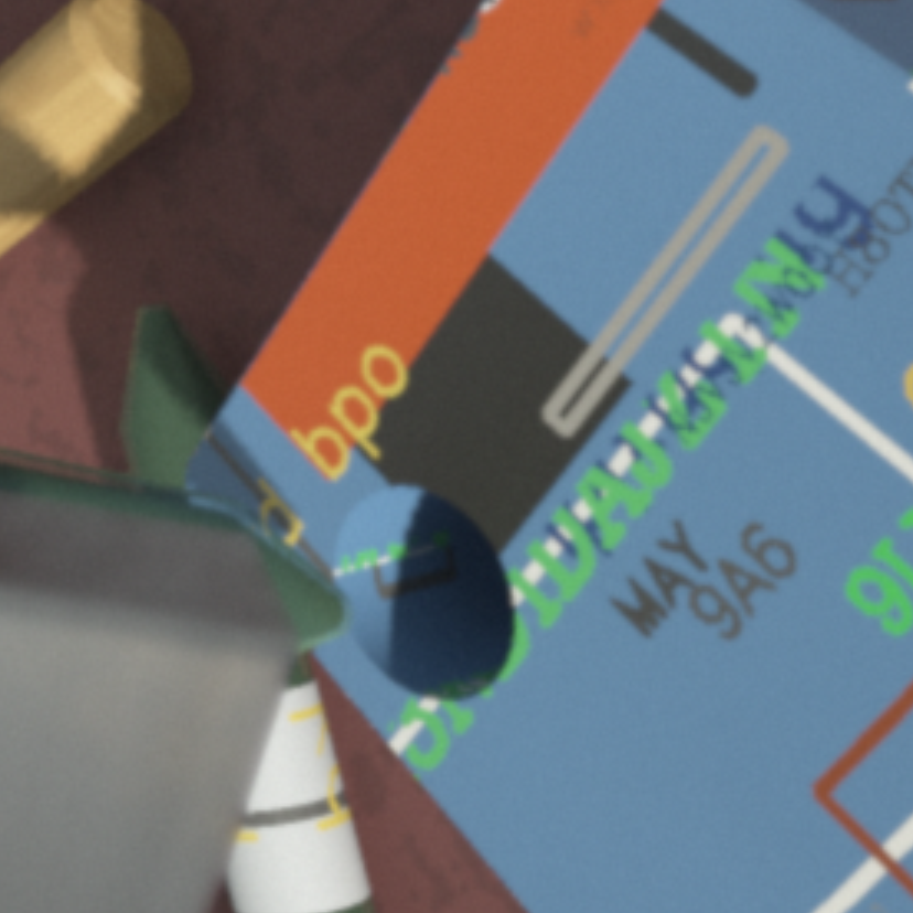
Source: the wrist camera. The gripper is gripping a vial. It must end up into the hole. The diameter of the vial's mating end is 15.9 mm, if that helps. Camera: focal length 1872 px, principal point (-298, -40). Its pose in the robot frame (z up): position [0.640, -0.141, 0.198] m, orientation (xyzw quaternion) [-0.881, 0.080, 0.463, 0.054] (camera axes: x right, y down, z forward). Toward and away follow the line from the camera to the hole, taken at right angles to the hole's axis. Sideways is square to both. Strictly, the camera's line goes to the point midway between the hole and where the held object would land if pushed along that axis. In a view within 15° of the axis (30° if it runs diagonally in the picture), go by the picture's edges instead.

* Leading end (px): (337, 613)
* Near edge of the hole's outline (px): (505, 569)
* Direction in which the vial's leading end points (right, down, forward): [0.88, 0.28, 0.38]
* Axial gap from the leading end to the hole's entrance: 7.4 mm
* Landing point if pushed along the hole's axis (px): (386, 599)
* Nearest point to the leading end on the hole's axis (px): (371, 606)
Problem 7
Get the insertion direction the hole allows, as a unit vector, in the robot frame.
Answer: [0.00, 0.00, -1.00]
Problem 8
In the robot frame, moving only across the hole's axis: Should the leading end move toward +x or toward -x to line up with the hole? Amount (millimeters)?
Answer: 3.9 mm +x
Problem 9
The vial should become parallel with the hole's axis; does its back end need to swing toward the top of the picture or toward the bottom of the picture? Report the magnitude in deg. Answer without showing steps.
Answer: 19° down
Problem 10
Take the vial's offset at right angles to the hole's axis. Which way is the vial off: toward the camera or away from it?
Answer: Away from the camera, 4.0 mm.
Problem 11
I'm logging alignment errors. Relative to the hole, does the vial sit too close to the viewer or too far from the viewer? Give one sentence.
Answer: It sits too far from the viewer.
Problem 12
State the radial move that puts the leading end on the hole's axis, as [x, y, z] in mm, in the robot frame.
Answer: [3.9, 0.9, 0.0]
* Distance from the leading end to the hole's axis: 4.0 mm
